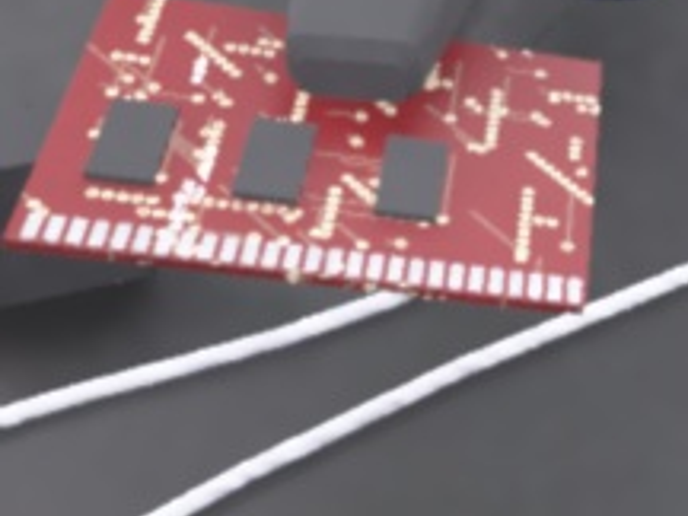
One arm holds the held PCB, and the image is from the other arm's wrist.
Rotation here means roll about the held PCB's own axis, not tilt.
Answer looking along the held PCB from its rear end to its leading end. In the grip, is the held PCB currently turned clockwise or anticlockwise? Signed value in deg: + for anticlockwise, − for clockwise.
9.6
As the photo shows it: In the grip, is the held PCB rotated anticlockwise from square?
No
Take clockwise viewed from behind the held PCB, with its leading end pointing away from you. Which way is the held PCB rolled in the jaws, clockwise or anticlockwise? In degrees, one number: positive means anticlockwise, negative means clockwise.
9.6
